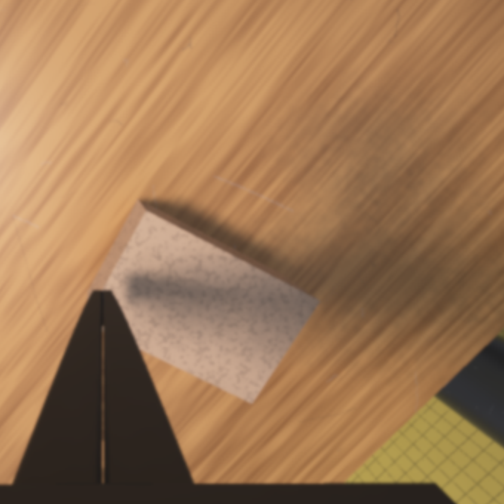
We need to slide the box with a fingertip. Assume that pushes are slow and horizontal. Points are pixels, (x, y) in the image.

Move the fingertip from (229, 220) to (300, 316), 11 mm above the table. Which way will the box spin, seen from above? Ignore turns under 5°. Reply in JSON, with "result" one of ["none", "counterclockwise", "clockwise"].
{"result": "clockwise"}

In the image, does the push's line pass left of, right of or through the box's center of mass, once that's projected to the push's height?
Right of it

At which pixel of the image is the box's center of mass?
(191, 295)
